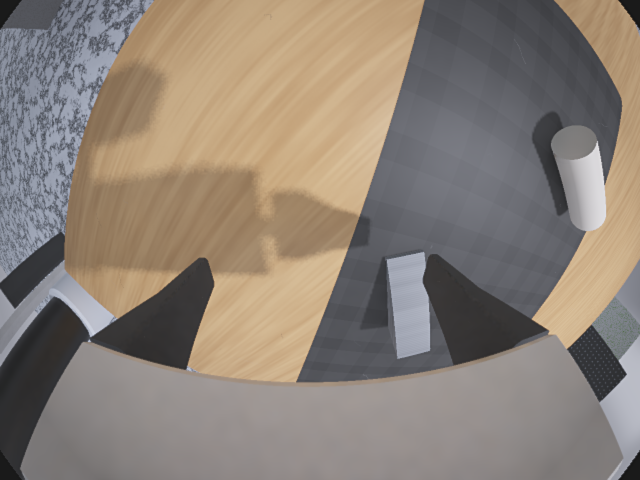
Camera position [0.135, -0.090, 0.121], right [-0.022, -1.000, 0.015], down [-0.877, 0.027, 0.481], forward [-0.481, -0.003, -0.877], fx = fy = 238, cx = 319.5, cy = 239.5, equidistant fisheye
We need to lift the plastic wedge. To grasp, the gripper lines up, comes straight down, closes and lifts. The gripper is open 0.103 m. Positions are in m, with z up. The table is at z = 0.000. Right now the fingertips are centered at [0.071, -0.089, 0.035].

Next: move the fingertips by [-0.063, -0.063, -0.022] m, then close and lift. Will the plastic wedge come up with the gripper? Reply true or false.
true
